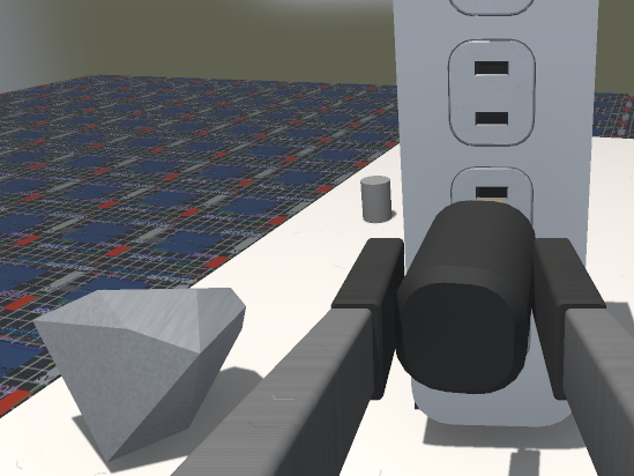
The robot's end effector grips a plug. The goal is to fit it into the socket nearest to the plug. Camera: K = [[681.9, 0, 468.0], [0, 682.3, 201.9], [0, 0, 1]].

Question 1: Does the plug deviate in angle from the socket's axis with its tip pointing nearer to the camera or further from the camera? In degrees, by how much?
0 deg
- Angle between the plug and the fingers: 11 deg
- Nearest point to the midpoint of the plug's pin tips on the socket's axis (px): (490, 228)
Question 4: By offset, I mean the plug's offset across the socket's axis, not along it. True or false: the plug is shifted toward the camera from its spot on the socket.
True
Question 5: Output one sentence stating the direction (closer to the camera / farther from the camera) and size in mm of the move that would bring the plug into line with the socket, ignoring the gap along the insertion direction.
Move it 1 mm farther from the camera.
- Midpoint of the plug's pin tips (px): (490, 225)
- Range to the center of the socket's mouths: 18.1 cm
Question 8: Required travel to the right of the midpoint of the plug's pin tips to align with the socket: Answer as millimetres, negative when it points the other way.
0
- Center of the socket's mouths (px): (491, 215)
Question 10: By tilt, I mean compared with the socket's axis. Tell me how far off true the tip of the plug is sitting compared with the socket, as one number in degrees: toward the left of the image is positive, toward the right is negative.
-5°
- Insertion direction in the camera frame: [0.06, -0.34, 0.94]
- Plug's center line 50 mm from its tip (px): (461, 325)
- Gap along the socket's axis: 9 mm
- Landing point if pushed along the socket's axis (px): (491, 212)
